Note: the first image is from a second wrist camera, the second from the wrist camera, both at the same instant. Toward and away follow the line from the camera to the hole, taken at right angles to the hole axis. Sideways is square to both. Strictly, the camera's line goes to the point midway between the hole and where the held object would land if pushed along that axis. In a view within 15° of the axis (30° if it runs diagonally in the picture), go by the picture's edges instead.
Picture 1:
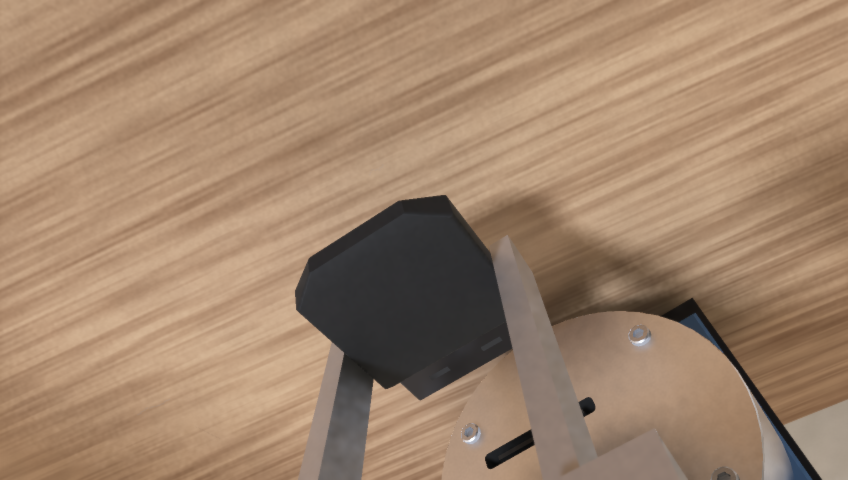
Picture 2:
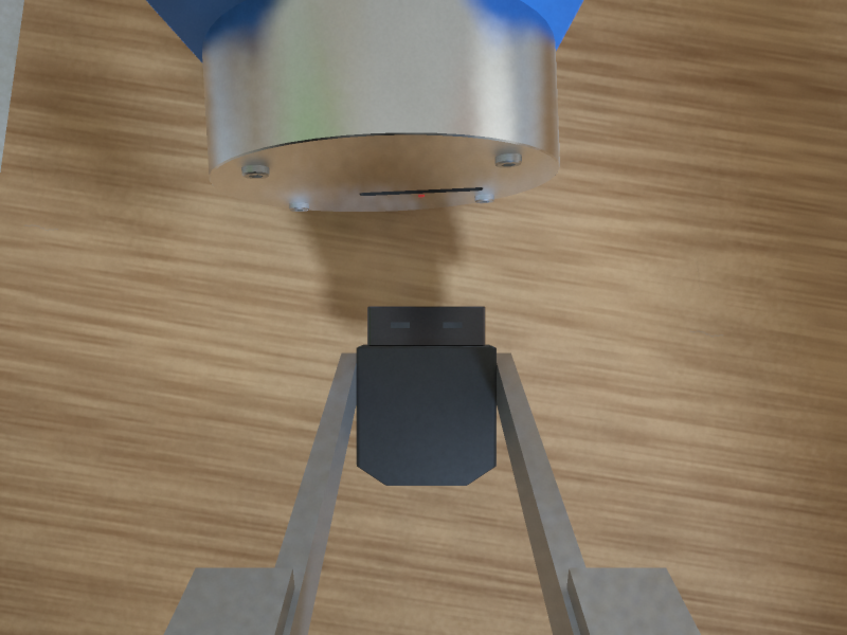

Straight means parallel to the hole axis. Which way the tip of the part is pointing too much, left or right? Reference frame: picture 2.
It points too much to the right.
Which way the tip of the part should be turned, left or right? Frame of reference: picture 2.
It should be turned to the left.
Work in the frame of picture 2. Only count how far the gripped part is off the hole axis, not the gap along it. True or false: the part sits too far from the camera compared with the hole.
True
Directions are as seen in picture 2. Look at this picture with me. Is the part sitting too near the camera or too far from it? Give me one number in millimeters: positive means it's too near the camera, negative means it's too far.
-4.5 mm
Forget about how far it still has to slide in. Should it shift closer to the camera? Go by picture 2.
Yes
